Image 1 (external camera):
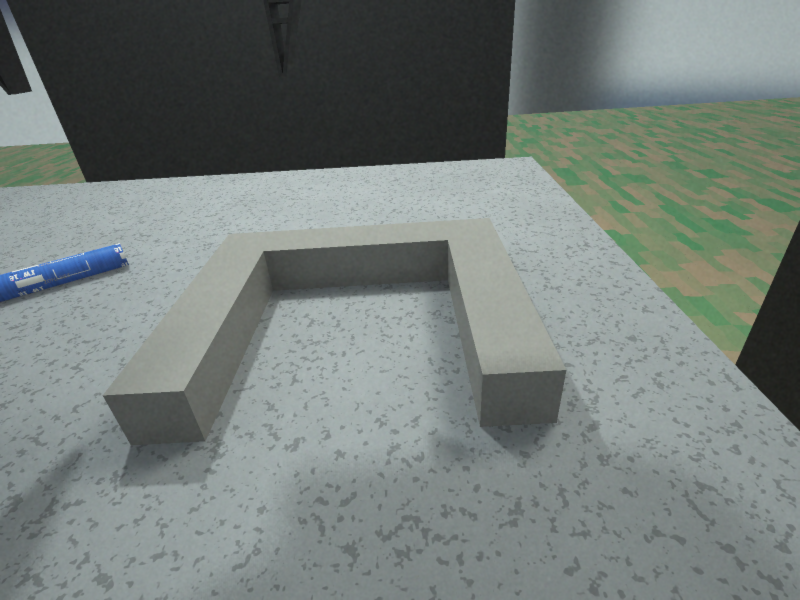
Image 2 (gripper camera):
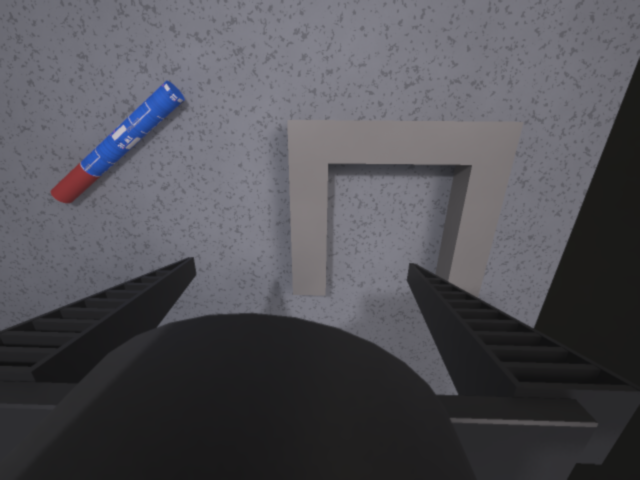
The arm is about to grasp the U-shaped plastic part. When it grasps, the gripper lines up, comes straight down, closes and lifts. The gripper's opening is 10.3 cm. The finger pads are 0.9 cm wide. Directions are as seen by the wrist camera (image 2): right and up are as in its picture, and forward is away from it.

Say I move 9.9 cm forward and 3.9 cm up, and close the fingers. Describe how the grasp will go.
It's held firmly, and lifts cleanly.
